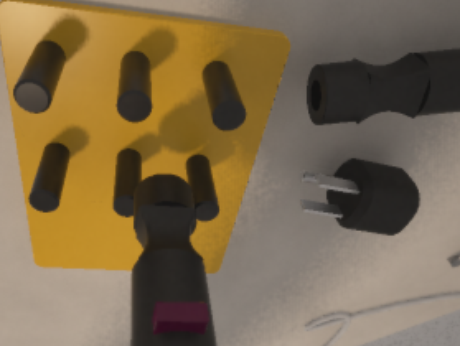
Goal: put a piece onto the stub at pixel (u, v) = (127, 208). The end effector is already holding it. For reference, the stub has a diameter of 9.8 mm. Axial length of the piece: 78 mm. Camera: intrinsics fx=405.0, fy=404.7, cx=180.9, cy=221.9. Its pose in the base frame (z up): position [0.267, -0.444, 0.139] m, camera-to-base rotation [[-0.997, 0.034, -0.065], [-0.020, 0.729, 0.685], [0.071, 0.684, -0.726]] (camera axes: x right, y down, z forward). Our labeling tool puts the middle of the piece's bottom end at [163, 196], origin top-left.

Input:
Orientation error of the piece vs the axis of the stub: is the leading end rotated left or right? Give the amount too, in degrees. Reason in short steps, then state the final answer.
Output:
Leading end at [163, 196]
50 mm back along its center line: [172, 331]
If it were straight, that would be at [171, 328]
The difference has a component of 1.7 px right
At about 4.14 px/mm, that's 1.7 / 4.14 = 0.4 mm
Its rear end leans asin(0.4 / 50) = 0° that way
Answer: 0°
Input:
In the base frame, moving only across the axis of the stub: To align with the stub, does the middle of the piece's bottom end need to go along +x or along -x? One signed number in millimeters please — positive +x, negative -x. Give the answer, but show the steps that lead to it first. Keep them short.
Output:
Move right ≈ -12.0 mm, along [-1.00, 0.03, 0.00]
Move farther from the camera ≈ 5.4 mm, along [0.03, 1.00, 0.00]
x: -12.0 × -1.0 + 5.4 × 0.03 = 12.2 mm
Answer: 12.2
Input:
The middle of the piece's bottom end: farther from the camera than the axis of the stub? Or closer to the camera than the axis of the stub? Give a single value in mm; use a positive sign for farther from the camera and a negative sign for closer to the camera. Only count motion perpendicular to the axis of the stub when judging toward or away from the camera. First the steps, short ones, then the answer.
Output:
Leading end at [163, 196], stub at [127, 208]
Gap along the axis ≈ 0.4 mm
Pushed straight on, it lands at [163, 195]
Its miss has a component of 12.4 px closer to the camera
Scale that way ≈ 2.29 px/mm
Offset = 12.4 / 2.29 = 5.4 mm
Answer: -5.4
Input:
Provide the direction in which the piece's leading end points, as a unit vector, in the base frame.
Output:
[0.01, -0.03, -1.00]
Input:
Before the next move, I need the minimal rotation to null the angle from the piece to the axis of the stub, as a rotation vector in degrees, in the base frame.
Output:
[1, 0, 0]
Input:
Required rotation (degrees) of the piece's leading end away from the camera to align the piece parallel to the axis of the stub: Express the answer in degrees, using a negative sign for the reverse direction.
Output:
1
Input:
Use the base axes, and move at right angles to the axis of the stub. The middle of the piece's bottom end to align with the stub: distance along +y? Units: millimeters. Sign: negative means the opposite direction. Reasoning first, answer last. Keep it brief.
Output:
Move right ≈ -12.0 mm, along [-1.00, 0.03, 0.00]
Move farther from the camera ≈ 5.4 mm, along [0.03, 1.00, 0.00]
y: -12.0 × 0.03 + 5.4 × 1.0 = 5.0 mm
Answer: 5.0
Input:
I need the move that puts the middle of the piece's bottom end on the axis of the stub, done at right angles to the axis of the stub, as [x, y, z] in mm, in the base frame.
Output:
[12.2, 5.0, 0.0]
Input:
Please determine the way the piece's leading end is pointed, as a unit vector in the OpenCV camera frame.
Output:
[-0.08, -0.70, 0.71]
